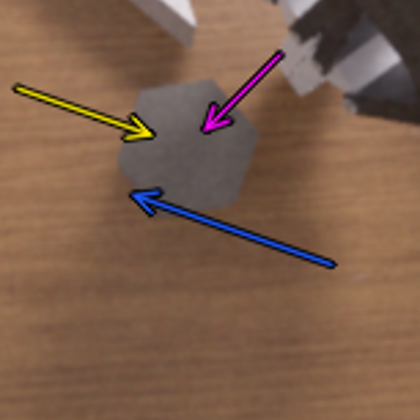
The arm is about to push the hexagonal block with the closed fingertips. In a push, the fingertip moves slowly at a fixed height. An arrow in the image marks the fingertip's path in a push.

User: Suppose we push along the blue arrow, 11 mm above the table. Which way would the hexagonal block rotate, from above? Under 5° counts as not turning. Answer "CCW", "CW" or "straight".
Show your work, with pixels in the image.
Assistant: The push goes from (332, 264) to (134, 195).
In the image, it goes mostly left.
The center of mass is at (185, 151).
The push's line passes below the center of mass.
Pushing left, below the center of mass, turns it clockwise.
Answer: CW
